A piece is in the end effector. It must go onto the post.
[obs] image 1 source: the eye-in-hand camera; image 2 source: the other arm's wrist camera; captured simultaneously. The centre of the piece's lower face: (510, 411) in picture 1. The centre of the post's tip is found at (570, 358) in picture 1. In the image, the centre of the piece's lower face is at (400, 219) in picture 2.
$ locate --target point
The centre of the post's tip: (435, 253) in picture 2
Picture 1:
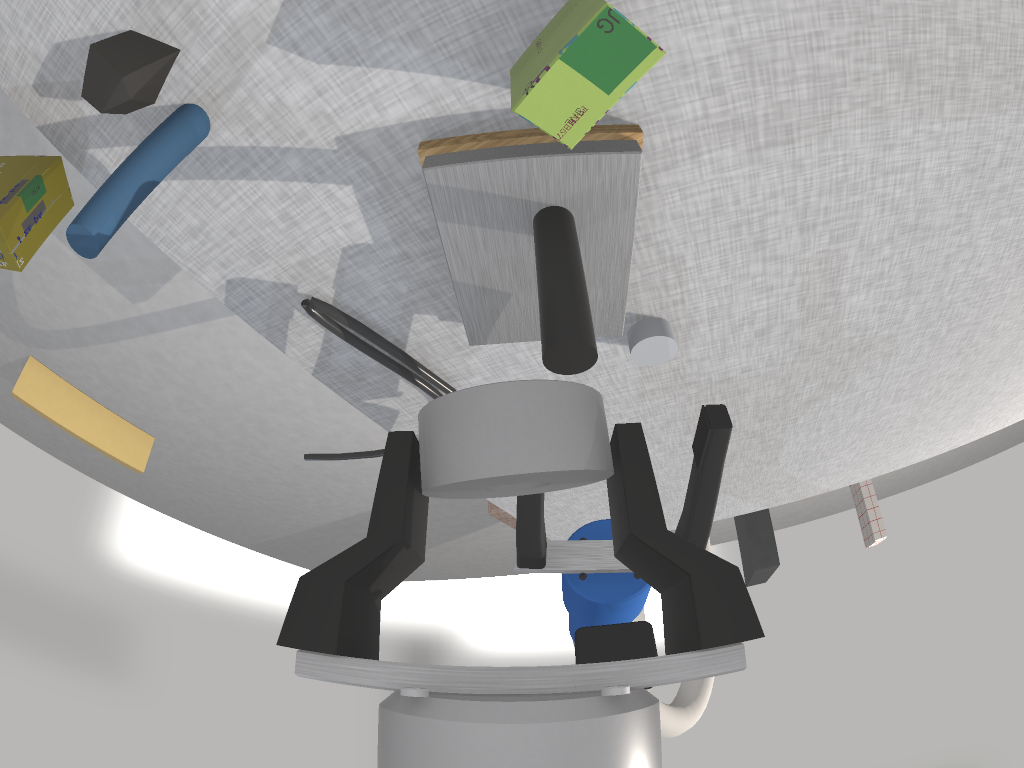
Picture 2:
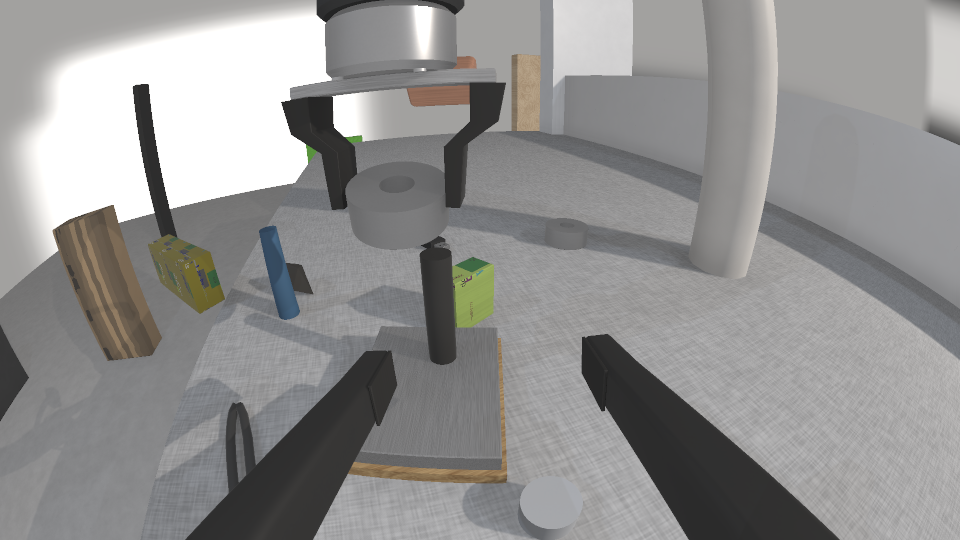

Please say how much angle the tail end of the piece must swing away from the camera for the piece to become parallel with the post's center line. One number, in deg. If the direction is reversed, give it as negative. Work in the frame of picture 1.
-15

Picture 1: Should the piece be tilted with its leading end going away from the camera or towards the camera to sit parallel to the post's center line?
away

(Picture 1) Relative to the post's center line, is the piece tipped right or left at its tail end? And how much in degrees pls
right, 4°

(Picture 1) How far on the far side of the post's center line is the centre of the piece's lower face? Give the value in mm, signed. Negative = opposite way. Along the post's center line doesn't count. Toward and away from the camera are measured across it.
-2.2

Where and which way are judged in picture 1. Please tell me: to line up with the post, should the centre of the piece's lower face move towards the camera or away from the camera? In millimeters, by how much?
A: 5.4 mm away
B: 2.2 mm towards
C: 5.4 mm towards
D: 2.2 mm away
D

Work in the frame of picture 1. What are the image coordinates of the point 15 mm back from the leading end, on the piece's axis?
(516, 468)

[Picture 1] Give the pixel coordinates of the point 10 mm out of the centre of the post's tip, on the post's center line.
(573, 388)

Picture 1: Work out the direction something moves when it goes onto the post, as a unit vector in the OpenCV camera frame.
[-0.01, -0.83, 0.56]

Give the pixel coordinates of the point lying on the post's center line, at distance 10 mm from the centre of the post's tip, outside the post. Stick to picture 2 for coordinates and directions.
(434, 234)

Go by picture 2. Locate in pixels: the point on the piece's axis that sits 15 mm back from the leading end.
(397, 192)

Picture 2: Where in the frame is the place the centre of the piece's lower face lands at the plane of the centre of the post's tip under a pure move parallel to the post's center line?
(403, 252)

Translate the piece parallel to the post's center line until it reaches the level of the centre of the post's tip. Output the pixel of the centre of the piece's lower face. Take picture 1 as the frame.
(510, 357)

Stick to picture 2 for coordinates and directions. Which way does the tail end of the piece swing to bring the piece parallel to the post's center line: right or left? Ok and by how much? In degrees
left, 1°

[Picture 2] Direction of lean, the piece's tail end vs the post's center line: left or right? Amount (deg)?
right, 1°
